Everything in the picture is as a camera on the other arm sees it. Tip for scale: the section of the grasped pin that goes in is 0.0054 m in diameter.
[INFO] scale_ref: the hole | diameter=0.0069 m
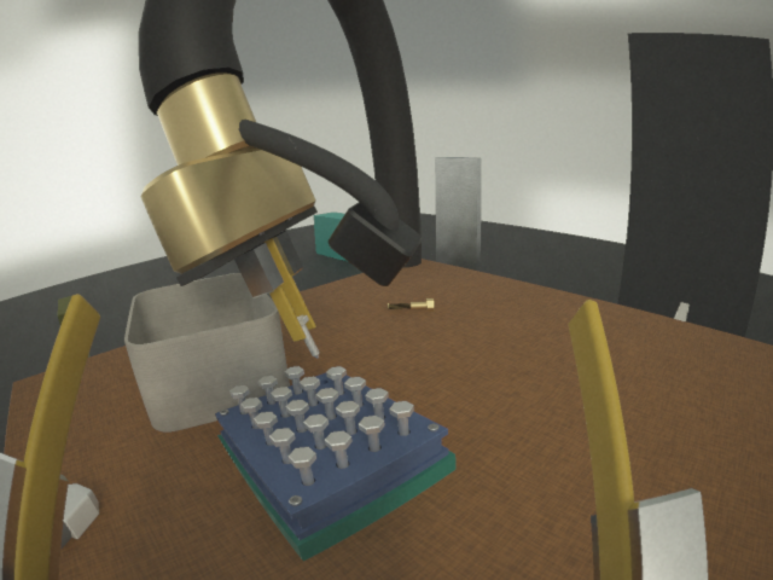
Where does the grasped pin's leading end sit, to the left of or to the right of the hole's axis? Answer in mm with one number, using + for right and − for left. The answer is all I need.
-1
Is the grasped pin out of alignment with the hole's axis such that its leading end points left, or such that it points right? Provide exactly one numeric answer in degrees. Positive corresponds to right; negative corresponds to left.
17
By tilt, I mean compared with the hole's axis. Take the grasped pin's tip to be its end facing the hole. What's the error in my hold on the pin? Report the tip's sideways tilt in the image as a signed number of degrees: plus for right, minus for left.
17°
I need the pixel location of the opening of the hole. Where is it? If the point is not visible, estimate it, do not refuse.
x=323, y=382
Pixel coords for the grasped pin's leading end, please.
x=317, y=358
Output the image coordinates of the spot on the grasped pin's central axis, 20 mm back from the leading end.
x=304, y=332
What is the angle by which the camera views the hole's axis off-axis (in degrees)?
64°
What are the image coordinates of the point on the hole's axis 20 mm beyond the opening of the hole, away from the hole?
x=318, y=355
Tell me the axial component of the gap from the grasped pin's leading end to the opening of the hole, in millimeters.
18 mm
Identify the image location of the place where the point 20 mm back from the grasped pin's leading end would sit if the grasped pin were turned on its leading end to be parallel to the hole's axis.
x=313, y=330
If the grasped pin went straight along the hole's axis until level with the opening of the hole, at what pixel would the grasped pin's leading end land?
x=322, y=382
